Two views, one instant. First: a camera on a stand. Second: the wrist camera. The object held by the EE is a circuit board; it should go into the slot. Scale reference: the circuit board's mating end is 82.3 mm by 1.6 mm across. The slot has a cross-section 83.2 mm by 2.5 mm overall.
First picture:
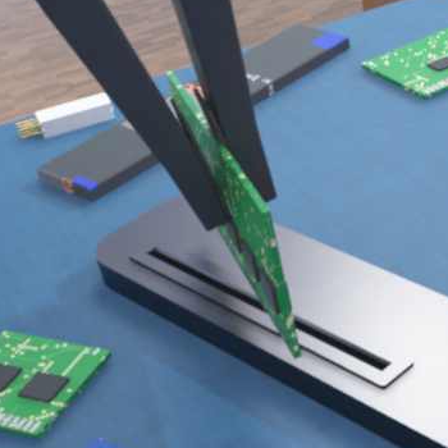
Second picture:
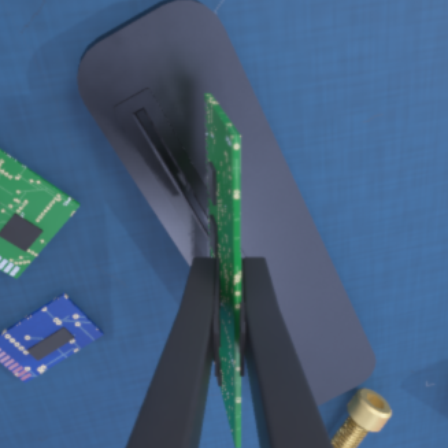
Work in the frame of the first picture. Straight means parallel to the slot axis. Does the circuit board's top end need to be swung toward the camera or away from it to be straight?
The top end needs to be swung toward the camera.
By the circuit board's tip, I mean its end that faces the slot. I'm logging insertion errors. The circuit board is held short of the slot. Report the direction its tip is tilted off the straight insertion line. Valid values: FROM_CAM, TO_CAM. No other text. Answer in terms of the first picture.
TO_CAM
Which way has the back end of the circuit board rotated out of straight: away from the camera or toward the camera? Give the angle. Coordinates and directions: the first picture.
Away from the camera, 2°
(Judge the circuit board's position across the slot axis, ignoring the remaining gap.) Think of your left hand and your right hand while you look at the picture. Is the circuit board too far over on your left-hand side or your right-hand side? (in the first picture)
It's too far over on the left-hand side.
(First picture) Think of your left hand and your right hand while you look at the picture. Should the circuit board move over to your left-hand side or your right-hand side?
It should move over to the right-hand side.
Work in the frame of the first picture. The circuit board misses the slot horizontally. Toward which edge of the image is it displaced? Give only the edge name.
left
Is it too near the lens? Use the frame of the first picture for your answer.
No
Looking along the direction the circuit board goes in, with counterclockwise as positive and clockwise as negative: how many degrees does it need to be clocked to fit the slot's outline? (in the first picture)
26°
